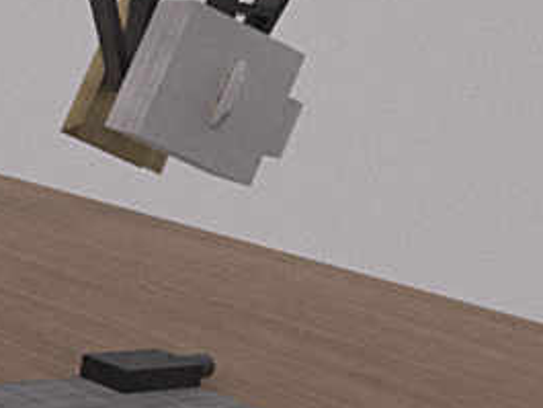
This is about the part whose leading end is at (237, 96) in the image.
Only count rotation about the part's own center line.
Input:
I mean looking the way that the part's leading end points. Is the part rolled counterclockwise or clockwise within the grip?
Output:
Counterclockwise

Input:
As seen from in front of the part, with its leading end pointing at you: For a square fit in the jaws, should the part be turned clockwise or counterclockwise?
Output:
Counterclockwise
